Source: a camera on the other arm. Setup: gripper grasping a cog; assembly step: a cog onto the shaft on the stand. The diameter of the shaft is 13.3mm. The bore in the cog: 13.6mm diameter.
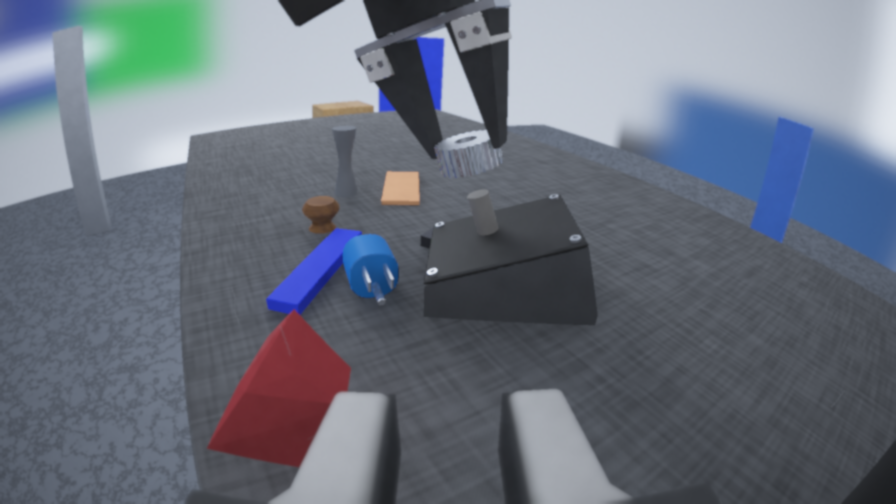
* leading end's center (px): (472, 165)
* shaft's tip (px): (477, 194)
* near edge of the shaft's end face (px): (478, 197)
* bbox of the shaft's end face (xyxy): [467, 189, 488, 198]
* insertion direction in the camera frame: [0.28, 0.86, 0.43]
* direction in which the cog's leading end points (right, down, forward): [0.24, 0.86, 0.45]
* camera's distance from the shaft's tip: 25.8 cm
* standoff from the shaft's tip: 17.3 mm
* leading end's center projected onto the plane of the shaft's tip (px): (479, 192)
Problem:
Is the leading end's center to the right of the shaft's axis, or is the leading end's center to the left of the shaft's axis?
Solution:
right
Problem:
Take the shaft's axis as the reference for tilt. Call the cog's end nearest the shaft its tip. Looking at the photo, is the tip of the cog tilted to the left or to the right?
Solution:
To the left.
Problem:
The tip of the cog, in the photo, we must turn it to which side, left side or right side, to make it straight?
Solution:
right
